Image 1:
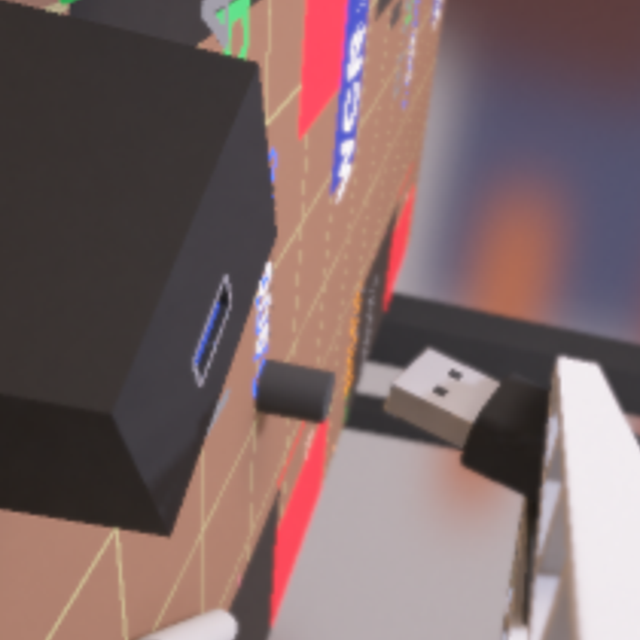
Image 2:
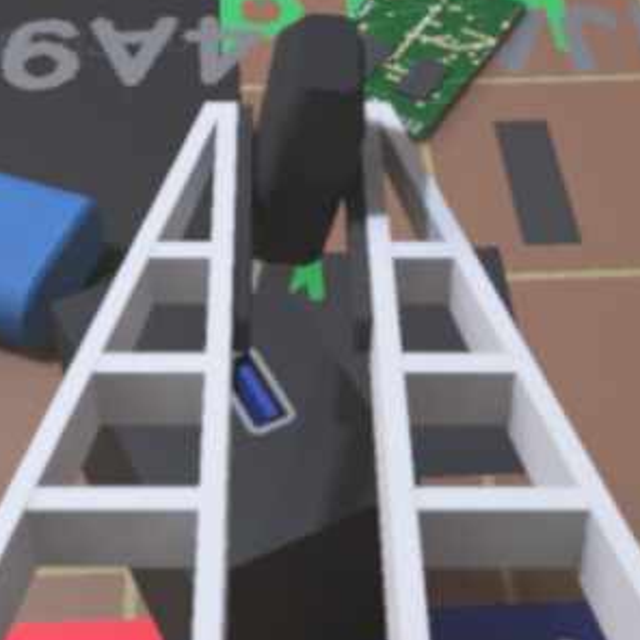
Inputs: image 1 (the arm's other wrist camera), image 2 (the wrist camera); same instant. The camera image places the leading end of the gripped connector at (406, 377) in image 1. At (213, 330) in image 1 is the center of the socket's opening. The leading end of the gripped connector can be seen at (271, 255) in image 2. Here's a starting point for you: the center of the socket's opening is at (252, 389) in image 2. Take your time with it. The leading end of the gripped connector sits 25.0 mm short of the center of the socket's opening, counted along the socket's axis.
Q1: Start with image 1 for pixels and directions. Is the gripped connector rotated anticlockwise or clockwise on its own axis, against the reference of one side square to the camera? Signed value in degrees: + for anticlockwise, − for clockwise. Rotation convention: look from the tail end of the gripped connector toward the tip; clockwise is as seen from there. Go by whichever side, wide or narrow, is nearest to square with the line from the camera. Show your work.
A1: Across its tip, its midline runs from (401, 390) to (410, 364)
Square to the camera, that would run from (398, 392) to (413, 362)
So it's rolled about 34° anticlockwise
Answer: +34
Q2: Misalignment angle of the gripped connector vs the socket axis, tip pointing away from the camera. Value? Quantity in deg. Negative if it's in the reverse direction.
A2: +10
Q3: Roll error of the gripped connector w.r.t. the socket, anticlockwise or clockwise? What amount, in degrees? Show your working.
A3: Across its tip, its midline runs from (401, 390) to (410, 364)
Matched to the socket, that would run from (405, 385) to (406, 368)
So it's rolled about 27° clockwise
Answer: 27° clockwise
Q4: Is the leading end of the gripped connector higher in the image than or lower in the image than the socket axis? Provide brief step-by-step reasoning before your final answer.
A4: Tip at (406, 377), socket at (213, 330)
Gap along the axis ≈ 25.0 mm
Pushed straight in, it lands at (217, 339)
Its miss has a component of 8.5 px toward the bottom of the picture
Scale that way ≈ 7.65 px/mm
Offset = 8.5 / 7.65 = 1.1 mm
Answer: lower
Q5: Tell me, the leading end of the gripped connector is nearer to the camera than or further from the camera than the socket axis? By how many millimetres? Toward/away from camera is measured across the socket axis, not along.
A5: 3.1 mm further
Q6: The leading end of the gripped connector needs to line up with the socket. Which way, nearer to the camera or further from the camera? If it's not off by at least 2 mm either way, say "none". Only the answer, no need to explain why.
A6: nearer
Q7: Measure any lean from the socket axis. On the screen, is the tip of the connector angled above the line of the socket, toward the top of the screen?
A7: Yes
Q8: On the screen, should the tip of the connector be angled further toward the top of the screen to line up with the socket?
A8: No
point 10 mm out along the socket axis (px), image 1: (291, 346)
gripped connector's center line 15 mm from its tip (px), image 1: (504, 426)
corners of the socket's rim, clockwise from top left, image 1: (225, 279), (229, 303), (200, 381), (194, 360)
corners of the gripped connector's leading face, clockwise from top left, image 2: (254, 213), (289, 215), (287, 299), (252, 296)
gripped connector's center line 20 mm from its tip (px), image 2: (293, 176)
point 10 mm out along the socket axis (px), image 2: (251, 343)
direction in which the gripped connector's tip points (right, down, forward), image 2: [-0.13, 0.51, 0.85]
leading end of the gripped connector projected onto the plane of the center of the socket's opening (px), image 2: (271, 377)
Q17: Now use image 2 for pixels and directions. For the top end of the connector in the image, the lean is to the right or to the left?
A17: right
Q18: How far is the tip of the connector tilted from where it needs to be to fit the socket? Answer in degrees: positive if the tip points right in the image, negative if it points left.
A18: -7°
